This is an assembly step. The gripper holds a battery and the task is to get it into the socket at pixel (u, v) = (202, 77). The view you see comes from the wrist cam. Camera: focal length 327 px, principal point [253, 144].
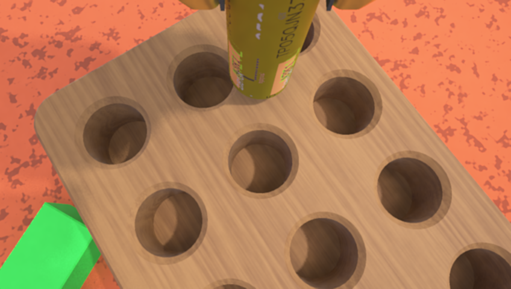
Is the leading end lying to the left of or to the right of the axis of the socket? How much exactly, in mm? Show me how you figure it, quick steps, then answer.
Leading end at [259, 70], socket at [202, 77]
Gap along the axis ≈ 6.3 mm
Pushed straight in, it lands at [259, 78]
Its miss has a component of 55.7 px to the right
Scale that way ≈ 2.77 px/mm
Offset = 55.7 / 2.77 = 20.1 mm
Answer: 20.1 mm right
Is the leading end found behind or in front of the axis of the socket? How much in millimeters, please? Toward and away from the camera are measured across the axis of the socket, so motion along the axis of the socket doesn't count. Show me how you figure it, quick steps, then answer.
Leading end at [259, 70], socket at [202, 77]
Gap along the axis ≈ 6.3 mm
Pushed straight in, it lands at [259, 78]
Its miss has a component of 8.4 px toward the viewer
Scale that way ≈ 2.56 px/mm
Offset = 8.4 / 2.56 = 3.3 mm
Answer: 3.3 mm in front
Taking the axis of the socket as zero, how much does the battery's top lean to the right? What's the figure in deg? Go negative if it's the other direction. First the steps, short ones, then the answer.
Leading end at [259, 70]
30 mm back along its center line: [267, 20]
If it were straight, that would be at [263, 17]
The difference has a component of 3.9 px to the right
At about 3.93 px/mm, that's 3.9 / 3.93 = 1.0 mm
Its top leans asin(1.0 / 30) = 2° that way, so its leading end points to the left
Answer: 2
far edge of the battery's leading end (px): [255, 43]
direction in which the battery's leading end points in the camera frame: [-0.05, 0.20, 0.98]
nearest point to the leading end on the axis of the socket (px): [200, 69]
